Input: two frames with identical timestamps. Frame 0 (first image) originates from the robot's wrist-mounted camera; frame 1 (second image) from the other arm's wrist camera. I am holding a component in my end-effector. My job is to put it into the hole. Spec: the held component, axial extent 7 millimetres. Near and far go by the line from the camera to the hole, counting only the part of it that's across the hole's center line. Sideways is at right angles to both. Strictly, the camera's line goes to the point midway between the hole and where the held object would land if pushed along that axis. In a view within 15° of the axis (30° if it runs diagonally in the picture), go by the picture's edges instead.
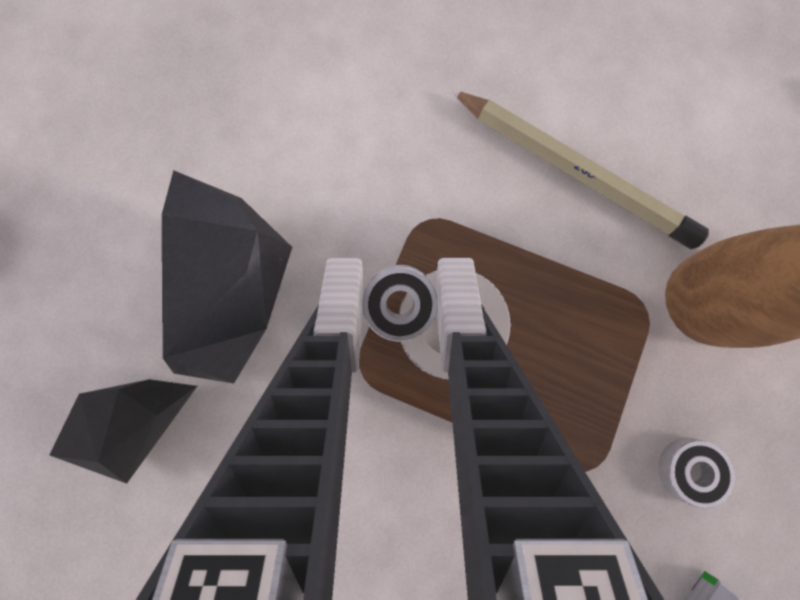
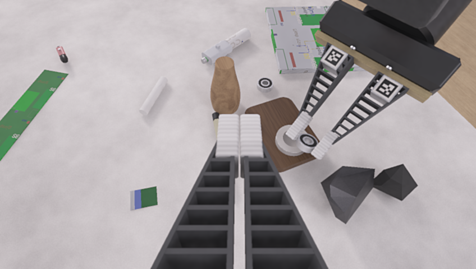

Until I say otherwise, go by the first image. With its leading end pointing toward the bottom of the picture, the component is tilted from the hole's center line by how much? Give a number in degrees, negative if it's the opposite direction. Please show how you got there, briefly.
Leading end at (399, 300)
10 mm back along its center line: (400, 307)
If it were straight, that would be at (399, 294)
The difference has a component of 11.9 px toward the bottom of the picture
At about 3.75 px/mm, that's 11.9 / 3.75 = 3.2 mm
Its tail end leans asin(3.2 / 10) = 19° that way, so its leading end points toward the top of the picture
Final answer: -19

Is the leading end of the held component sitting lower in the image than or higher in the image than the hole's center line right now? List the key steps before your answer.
Leading end at (399, 300), hole at (454, 322)
Gap along the axis ≈ 11.9 mm
Pushed straight in, it lands at (399, 306)
Its miss has a component of 16.0 px toward the top of the picture
Scale that way ≈ 3.21 px/mm
Offset = 16.0 / 3.21 = 5.0 mm
Final answer: Higher

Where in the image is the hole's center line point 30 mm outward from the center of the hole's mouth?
(468, 309)

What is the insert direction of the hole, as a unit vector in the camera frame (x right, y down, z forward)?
[0.00, 0.16, 0.99]

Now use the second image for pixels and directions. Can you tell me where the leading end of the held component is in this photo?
(305, 145)

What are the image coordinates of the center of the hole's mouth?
(292, 138)

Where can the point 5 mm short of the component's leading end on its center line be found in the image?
(307, 141)

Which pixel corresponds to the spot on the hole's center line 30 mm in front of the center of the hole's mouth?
(299, 121)

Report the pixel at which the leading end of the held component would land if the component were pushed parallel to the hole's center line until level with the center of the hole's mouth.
(302, 151)

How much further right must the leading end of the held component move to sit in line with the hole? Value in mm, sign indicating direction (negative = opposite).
-14.3

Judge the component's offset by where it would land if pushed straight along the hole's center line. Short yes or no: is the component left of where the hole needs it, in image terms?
No

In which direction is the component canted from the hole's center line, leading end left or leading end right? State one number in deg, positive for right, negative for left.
-5

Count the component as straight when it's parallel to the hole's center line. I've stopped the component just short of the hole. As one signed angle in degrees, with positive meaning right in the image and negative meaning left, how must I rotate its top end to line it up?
-5°
